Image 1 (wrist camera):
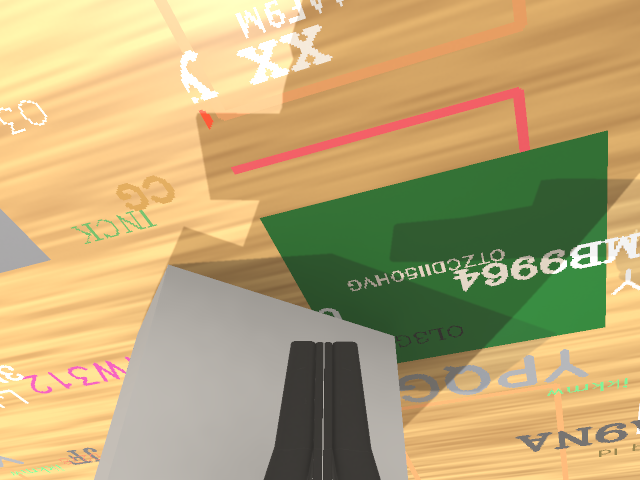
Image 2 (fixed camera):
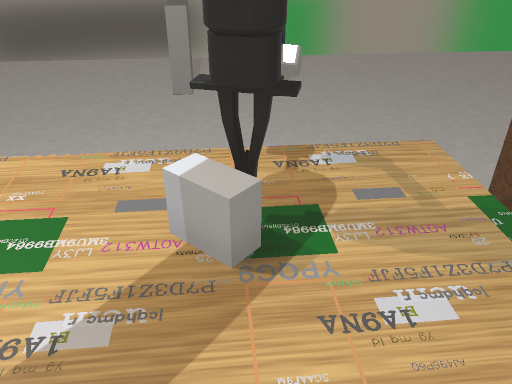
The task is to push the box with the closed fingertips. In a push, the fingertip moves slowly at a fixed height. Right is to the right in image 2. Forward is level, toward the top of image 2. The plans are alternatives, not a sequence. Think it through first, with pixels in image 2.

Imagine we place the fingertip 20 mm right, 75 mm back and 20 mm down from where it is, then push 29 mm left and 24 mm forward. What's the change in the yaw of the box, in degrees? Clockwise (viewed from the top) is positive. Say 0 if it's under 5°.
Center of mass: (212, 208)
Path: (270, 254) to (235, 236)
The line of the push goes through the center of mass.
That leaves almost no lever to turn it.
Answer: 0

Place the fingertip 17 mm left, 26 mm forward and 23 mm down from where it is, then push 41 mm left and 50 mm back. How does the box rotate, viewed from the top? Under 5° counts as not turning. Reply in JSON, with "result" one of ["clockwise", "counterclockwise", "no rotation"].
Center of mass: (212, 208)
Path: (230, 192) to (181, 221)
Looking along the push, its line passes 30 mm right of the center of mass.
Pushing on the right turns it counterclockwise.
Answer: {"result": "counterclockwise"}

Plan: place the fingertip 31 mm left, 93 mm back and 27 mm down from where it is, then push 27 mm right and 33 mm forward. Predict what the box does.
Center of mass: (212, 208)
Path: (203, 277) to (240, 249)
Looking along the push, its line passes 35 mm right of the center of mass.
Pushing on the right turns it counterclockwise.
Answer: It slides, and turns counterclockwise by about 25° (seen from above).
